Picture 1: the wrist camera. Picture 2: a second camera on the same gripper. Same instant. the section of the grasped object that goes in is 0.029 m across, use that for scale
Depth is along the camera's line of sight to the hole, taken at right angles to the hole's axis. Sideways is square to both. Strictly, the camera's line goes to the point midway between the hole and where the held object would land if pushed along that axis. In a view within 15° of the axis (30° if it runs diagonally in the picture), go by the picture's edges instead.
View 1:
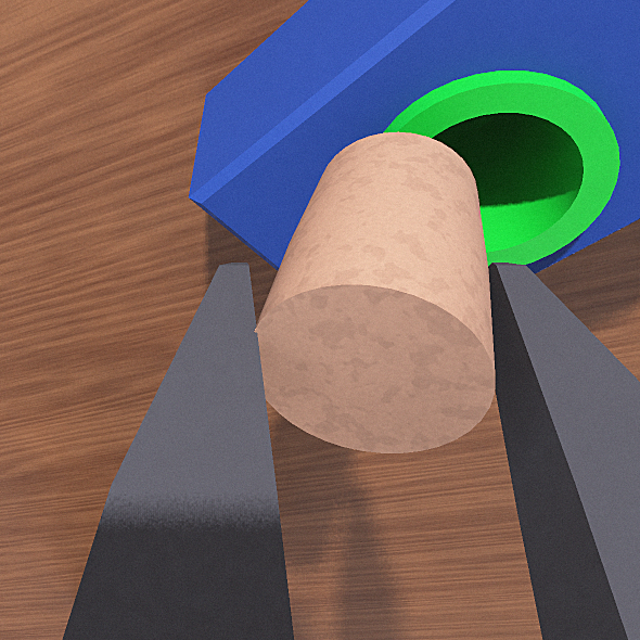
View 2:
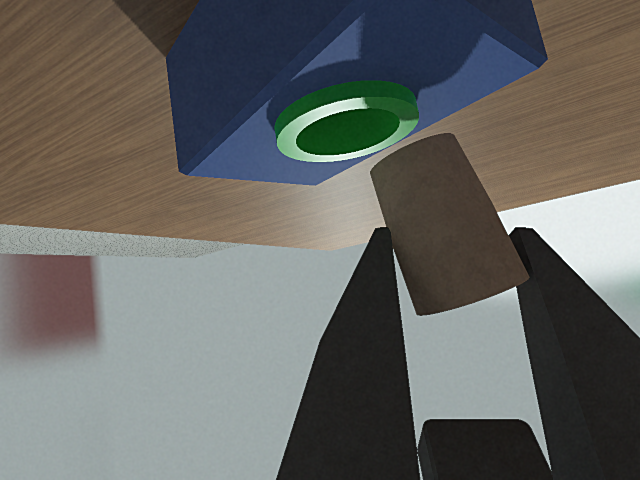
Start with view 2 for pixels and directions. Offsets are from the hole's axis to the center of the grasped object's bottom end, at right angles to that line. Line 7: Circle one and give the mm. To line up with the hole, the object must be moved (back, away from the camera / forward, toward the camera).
Forward, toward the camera, 5.3 mm

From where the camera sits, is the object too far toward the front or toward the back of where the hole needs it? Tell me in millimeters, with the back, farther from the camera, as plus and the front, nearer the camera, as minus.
+5.3 mm

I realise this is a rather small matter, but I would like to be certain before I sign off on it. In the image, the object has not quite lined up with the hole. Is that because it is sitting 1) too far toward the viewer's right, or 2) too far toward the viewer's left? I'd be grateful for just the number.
1

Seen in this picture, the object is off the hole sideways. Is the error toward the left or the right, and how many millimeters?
Toward the right, 16.4 mm

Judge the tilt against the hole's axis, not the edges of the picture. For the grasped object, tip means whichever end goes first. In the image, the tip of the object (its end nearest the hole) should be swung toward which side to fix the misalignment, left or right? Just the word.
right

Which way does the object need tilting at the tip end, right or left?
Right

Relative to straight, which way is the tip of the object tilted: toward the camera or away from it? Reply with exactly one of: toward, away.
toward

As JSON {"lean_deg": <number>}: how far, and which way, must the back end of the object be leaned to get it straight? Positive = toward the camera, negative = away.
{"lean_deg": 3}
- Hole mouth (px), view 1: x=487, y=187
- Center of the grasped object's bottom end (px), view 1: x=394, y=199
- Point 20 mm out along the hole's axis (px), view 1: x=511, y=260
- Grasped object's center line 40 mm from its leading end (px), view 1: x=366, y=364
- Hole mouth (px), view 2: x=347, y=134
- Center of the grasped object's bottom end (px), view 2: x=411, y=156
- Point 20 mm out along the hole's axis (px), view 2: x=360, y=202
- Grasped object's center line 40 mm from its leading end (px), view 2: x=467, y=288
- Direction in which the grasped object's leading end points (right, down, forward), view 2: [-0.35, -0.93, 0.14]
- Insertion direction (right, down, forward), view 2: [-0.17, -0.97, 0.16]
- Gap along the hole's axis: 8.7 mm
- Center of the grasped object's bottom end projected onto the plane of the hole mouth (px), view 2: x=405, y=128
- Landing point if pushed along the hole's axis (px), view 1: x=390, y=170
